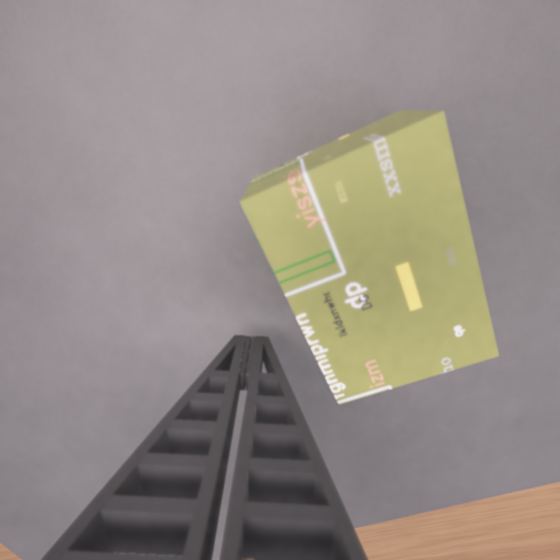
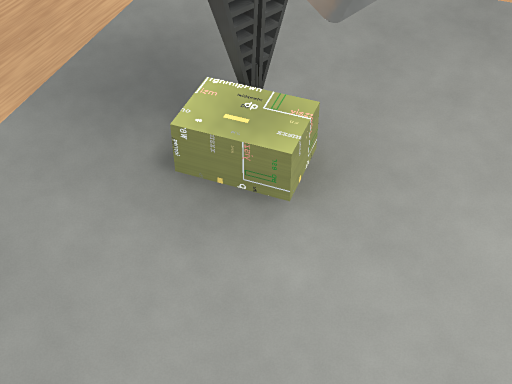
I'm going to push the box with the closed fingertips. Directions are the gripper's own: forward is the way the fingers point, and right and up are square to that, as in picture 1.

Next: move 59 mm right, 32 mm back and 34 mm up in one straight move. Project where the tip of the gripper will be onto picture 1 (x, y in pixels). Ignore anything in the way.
(489, 313)

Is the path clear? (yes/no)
no

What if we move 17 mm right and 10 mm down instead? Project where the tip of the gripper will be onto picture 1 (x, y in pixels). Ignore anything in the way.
(296, 367)

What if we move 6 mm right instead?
(269, 344)

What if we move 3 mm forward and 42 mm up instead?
(253, 228)

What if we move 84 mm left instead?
(17, 332)
